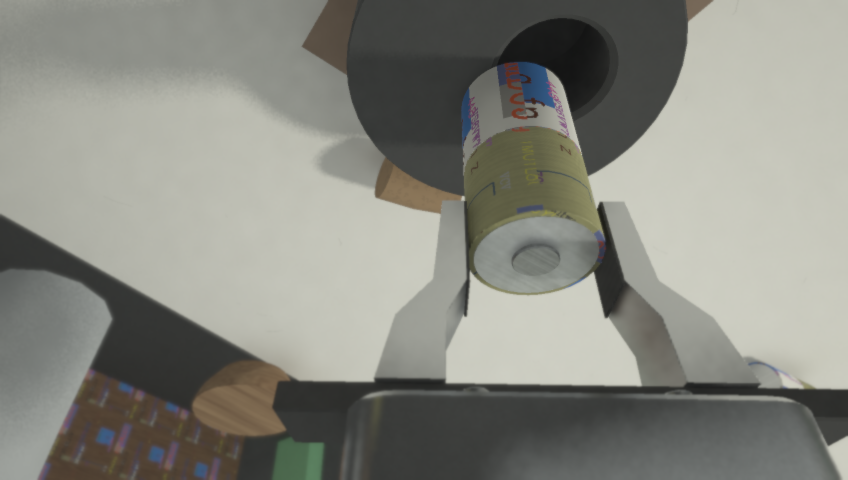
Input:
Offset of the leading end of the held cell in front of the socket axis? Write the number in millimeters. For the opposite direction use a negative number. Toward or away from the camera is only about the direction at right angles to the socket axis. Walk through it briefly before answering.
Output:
Tip at (512, 108), socket at (552, 76)
Gap along the axis ≈ 1.4 mm
Pushed straight in, it lands at (512, 105)
Its miss has a component of 18.0 px away from the viewer
Scale that way ≈ 2.69 px/mm
Offset = 18.0 / 2.69 = 6.7 mm
Answer: -6.7
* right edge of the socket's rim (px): (611, 60)
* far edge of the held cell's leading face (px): (522, 146)
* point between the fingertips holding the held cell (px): (528, 220)
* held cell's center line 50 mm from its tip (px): (530, 224)
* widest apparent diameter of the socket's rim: 120 px
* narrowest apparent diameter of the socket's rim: 96 px
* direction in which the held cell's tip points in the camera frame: [0.02, -0.76, 0.64]
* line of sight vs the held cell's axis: 36°
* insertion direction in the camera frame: [0.02, -0.76, 0.64]
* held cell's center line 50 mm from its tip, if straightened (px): (530, 224)
